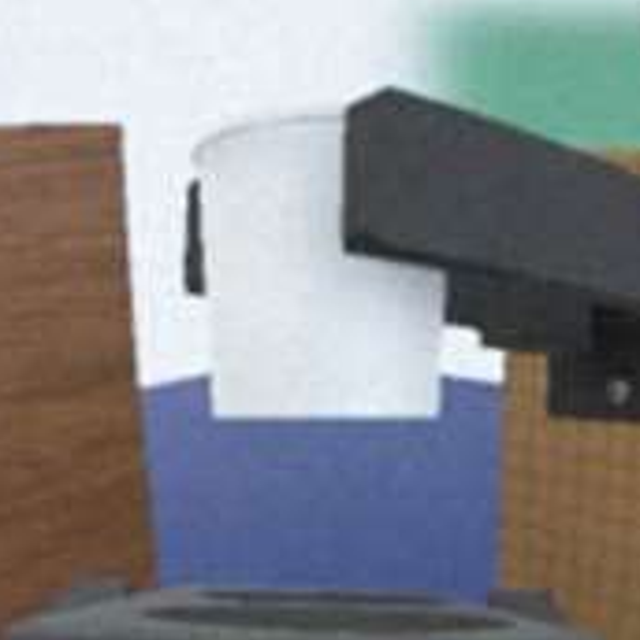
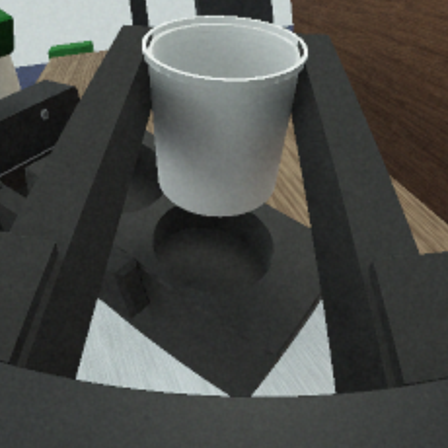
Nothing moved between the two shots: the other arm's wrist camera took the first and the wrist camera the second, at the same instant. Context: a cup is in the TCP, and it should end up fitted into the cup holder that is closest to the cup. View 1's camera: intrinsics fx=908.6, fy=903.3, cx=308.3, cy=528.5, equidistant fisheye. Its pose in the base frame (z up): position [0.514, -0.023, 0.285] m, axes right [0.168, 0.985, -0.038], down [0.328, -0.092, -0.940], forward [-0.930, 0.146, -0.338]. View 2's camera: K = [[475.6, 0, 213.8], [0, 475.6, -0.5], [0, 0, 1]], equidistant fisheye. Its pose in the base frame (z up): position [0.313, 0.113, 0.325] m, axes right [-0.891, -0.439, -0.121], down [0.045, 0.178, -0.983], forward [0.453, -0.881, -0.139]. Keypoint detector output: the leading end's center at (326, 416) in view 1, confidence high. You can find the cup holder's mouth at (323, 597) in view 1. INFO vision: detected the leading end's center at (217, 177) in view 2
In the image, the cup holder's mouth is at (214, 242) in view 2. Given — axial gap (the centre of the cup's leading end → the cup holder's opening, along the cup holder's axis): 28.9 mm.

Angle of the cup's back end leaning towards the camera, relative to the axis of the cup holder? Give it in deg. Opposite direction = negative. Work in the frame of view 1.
9
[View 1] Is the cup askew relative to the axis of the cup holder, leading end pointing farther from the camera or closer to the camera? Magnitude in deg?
9° farther
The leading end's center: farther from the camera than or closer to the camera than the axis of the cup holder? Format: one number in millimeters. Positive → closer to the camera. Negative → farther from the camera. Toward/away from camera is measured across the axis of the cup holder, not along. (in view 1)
4.5
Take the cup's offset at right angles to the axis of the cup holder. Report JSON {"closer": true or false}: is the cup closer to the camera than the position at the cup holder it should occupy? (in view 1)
{"closer": true}
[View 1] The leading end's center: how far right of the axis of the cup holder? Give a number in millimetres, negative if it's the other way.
-0.5
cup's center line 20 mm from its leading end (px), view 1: (325, 291)
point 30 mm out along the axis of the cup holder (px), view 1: (329, 413)
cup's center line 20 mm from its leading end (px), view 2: (220, 122)
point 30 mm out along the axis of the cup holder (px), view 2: (228, 183)
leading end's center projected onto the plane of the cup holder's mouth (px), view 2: (204, 234)
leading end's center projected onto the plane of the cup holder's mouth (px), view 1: (320, 599)
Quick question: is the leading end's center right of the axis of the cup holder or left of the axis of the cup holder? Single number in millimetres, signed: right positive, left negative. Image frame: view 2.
-3.8
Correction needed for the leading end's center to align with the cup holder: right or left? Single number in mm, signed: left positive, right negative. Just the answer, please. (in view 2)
-3.8
